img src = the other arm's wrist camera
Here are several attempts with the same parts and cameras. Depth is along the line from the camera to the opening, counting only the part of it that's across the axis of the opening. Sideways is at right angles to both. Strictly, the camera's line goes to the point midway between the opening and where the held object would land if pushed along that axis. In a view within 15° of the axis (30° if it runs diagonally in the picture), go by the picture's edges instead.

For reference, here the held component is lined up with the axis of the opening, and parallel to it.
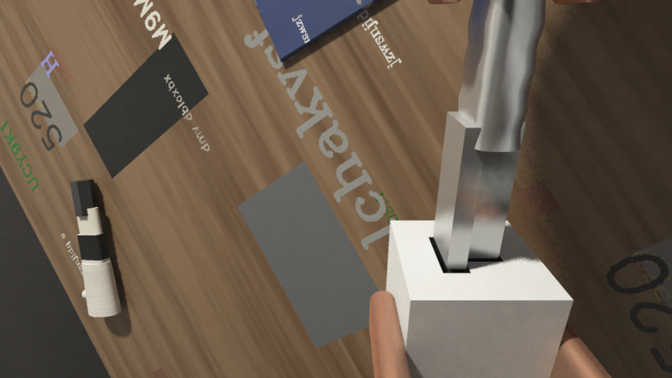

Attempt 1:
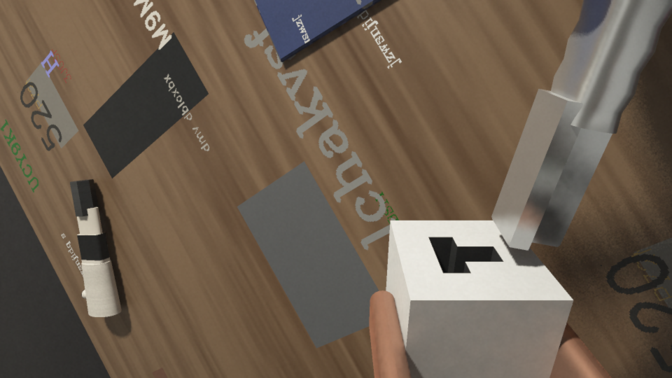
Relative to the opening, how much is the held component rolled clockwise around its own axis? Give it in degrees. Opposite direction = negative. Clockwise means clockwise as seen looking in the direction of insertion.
4.4
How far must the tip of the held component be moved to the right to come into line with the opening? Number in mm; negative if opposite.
-8.5
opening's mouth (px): [466, 253]
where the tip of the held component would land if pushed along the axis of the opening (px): [523, 253]

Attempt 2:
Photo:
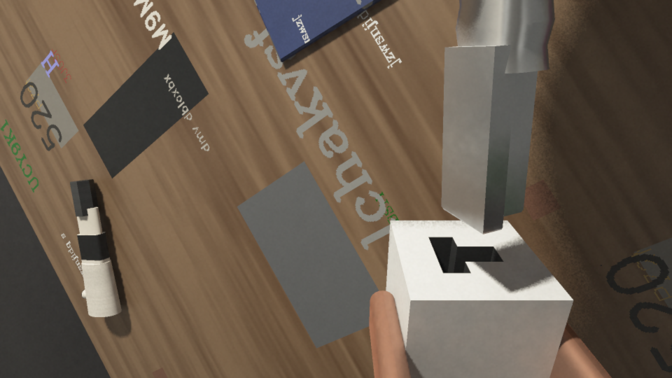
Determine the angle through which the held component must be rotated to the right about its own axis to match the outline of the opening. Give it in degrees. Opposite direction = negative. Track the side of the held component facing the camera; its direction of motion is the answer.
-19.3
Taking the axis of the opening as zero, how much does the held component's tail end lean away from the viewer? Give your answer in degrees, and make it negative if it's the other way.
1.4
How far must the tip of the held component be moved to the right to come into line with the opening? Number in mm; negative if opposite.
-2.1
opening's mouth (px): [466, 253]
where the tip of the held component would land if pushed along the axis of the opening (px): [477, 276]

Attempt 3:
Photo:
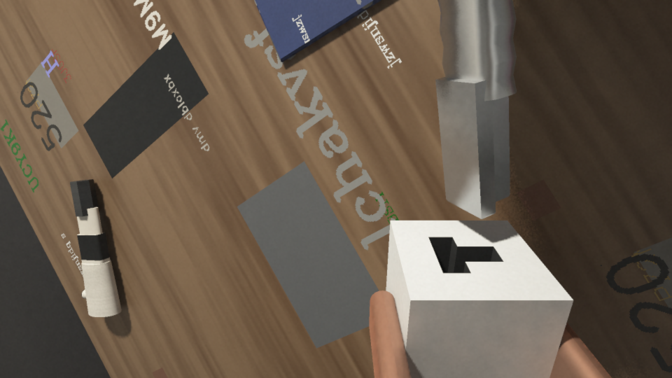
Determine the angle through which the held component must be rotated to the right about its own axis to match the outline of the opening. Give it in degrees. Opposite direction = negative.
-23.2
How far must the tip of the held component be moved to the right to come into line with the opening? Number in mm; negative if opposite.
-1.3
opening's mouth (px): [466, 253]
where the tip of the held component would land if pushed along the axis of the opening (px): [478, 228]

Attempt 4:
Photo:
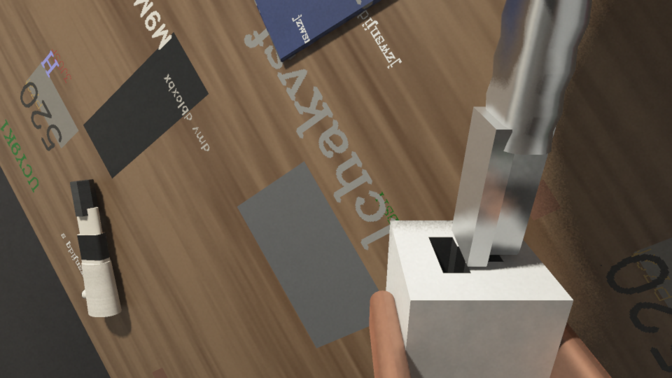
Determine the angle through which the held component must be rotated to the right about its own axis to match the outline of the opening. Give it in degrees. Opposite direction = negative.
0.0
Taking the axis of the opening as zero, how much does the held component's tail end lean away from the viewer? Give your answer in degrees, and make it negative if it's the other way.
-4.9
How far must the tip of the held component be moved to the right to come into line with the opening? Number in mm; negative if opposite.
-2.9
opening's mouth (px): [466, 253]
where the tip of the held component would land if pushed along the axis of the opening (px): [485, 254]

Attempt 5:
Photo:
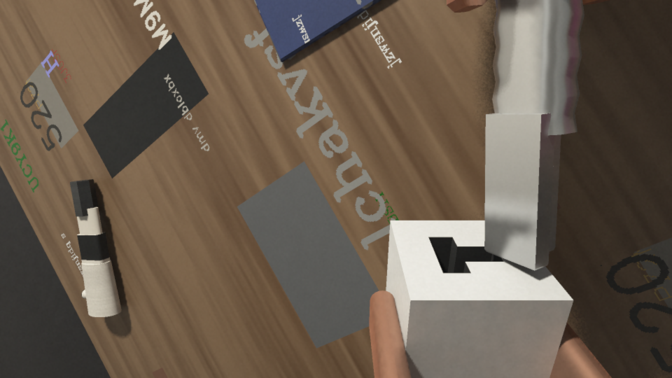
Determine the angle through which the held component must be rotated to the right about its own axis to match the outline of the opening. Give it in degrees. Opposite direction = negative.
-28.1
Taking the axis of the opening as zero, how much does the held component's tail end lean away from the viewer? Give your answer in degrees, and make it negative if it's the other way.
8.1
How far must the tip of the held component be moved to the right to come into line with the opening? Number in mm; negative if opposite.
-9.1
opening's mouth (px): [466, 253]
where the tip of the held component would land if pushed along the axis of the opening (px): [526, 258]

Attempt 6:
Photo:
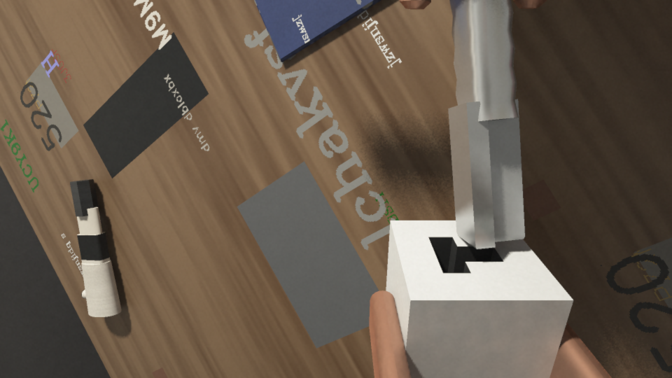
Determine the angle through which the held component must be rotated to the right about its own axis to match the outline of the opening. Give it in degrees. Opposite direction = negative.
-1.6
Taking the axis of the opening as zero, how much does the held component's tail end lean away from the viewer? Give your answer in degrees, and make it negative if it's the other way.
14.3
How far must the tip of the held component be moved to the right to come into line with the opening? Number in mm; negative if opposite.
-3.7
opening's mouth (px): [466, 253]
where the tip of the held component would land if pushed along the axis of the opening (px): [491, 249]

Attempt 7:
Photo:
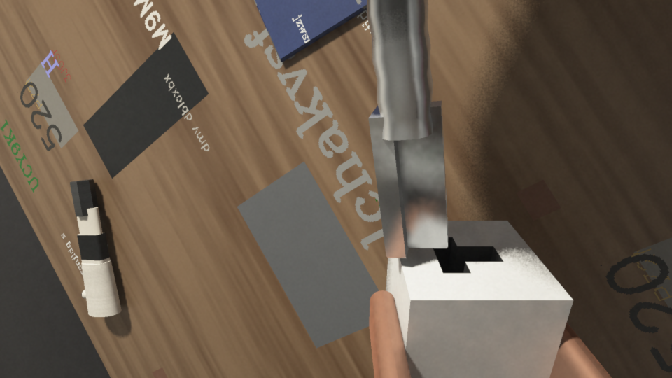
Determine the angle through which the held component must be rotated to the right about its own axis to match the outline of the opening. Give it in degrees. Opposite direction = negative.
15.6
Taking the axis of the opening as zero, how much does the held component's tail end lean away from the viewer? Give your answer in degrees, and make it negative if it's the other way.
-3.0
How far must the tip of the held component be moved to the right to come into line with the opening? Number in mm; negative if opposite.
7.9
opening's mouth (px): [466, 253]
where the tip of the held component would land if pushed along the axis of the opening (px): [417, 254]
